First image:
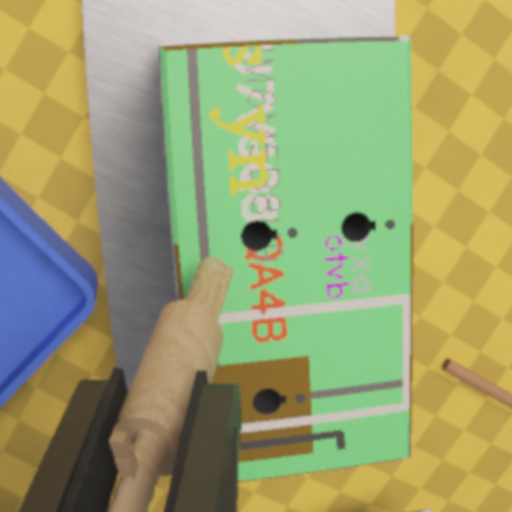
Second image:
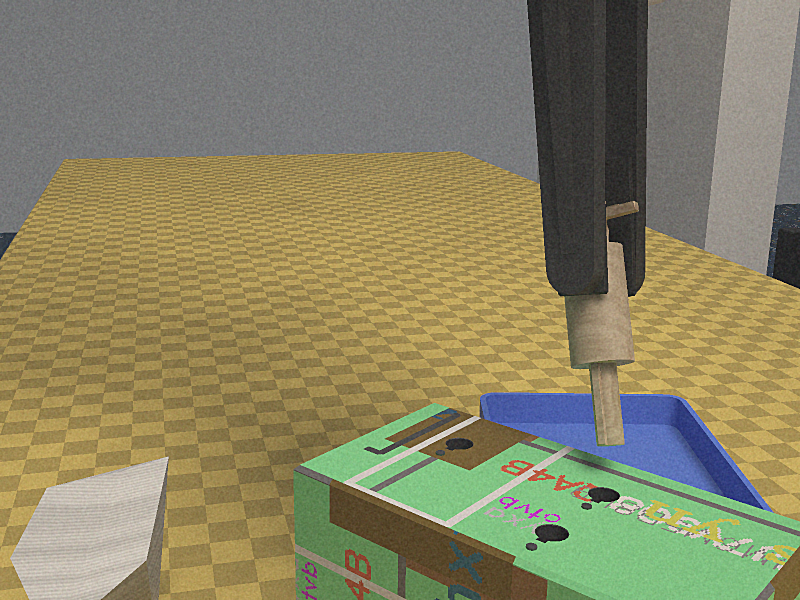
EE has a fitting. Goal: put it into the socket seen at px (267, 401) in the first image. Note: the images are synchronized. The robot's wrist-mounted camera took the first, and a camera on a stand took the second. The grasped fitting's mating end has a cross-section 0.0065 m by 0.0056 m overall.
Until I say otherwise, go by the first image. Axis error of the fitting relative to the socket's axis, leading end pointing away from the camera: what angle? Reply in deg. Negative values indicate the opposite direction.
-18

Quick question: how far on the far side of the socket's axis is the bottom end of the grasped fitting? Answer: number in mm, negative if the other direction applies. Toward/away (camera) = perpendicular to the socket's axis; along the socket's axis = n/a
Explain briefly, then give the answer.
The first image: leading end at [213, 268], socket at [267, 401]
The second image: leading end at [610, 445], socket at [459, 443]
Let g be the gap along the axis, d the offset away from the first image's camera, and s the offset to the right in the first image
s ≈ -2.6 mm
In the first image it looks -25.5 mm out along the axis: 0.47 g + 0.88 d + 0.02 s = -25.5
In the second image it looks 0.9 mm out along the axis: 0.91 g + 0.17 d - 0.38 s = 0.9
Solving: g = 5.9 mm, d = -32.1 mm
Answer: -32.1

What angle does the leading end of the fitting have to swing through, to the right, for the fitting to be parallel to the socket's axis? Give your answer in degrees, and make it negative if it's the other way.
-23

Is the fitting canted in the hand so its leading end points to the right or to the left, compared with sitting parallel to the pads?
Right

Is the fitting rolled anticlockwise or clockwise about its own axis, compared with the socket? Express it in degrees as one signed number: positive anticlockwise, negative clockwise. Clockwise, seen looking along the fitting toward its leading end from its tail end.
1
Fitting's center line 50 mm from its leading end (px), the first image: [131, 501]
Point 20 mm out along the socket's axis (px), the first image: [283, 451]
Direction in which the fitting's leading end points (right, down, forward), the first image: [0.12, -0.58, 0.81]
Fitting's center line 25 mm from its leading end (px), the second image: [598, 323]
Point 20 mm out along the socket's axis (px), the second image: [462, 356]
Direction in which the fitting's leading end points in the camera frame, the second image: [0.05, 0.98, -0.21]
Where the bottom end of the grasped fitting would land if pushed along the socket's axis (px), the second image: [608, 473]
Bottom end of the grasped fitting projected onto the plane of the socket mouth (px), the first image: [211, 258]
